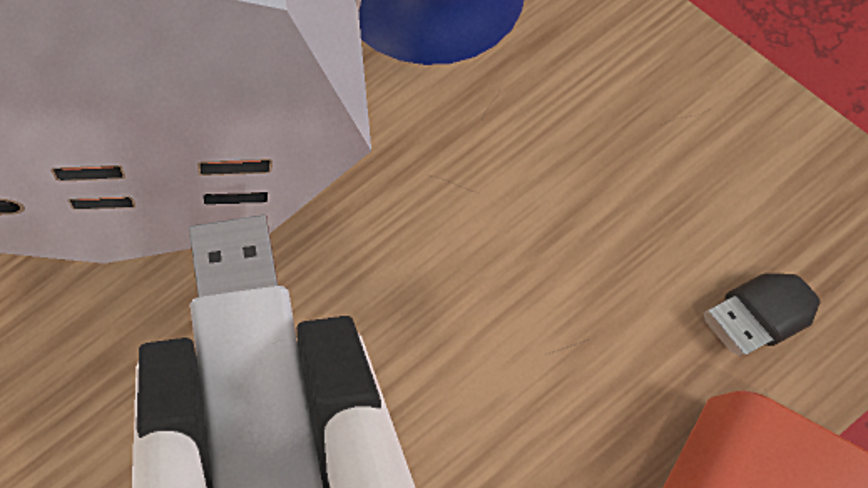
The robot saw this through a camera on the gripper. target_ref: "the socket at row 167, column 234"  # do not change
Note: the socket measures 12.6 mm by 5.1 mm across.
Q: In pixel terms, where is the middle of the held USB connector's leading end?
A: (227, 225)
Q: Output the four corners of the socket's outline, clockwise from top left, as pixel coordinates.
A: (199, 162), (270, 159), (269, 171), (201, 174)
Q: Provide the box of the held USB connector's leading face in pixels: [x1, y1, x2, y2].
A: [188, 213, 266, 235]
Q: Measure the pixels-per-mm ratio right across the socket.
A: 5.5
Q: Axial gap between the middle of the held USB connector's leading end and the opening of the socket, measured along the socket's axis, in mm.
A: 17 mm
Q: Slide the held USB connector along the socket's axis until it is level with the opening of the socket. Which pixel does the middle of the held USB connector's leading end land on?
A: (225, 127)
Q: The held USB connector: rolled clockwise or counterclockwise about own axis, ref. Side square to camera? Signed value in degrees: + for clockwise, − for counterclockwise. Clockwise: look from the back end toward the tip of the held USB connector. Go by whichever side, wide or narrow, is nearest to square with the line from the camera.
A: 0
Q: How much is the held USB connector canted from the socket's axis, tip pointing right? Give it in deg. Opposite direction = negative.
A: -7
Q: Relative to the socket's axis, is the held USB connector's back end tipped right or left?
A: Right
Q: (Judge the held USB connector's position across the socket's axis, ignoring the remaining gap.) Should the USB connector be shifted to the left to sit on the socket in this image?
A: No
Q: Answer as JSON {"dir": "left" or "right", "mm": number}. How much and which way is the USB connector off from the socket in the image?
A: {"dir": "left", "mm": 1}
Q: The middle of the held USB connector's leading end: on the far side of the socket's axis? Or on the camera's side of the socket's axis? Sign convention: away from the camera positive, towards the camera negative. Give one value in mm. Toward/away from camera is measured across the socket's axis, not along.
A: -15
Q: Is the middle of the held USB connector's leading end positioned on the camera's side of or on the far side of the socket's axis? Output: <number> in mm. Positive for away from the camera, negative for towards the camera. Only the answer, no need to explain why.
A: -15
